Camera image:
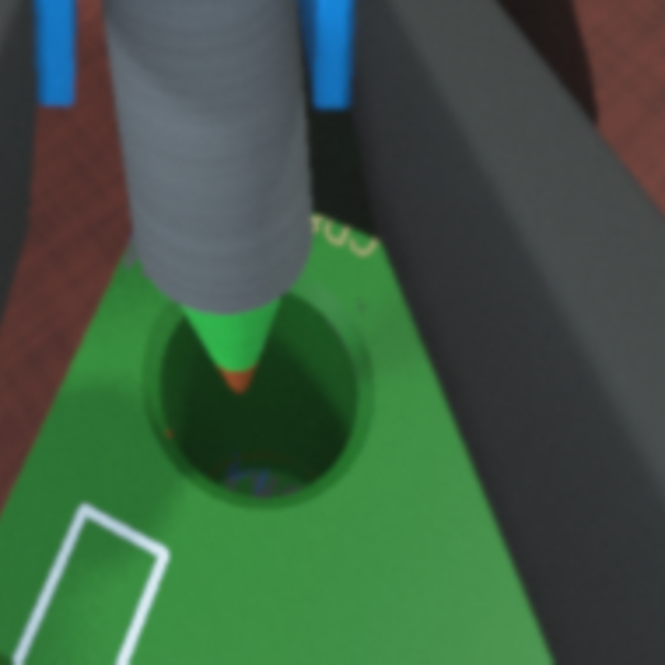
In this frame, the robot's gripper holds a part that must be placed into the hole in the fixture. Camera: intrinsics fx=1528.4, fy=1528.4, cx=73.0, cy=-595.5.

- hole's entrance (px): (257, 377)
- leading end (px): (239, 382)
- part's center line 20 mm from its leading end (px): (223, 232)
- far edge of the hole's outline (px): (251, 275)
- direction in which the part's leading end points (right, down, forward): [0.11, 0.90, 0.42]
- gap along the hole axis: 7 mm
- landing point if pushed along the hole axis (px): (241, 423)
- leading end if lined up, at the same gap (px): (255, 336)
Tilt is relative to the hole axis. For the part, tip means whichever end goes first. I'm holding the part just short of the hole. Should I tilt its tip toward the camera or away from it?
Away from the camera.
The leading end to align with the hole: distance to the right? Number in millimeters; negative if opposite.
+2
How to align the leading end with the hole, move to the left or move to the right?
right
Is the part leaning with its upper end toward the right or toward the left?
Its upper end is leaning toward the left.
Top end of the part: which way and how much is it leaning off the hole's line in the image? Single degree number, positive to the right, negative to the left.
-2°
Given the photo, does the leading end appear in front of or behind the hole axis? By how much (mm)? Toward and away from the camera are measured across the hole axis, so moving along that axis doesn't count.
4 mm in front
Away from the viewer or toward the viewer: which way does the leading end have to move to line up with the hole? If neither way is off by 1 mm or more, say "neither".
away
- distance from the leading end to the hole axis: 4 mm
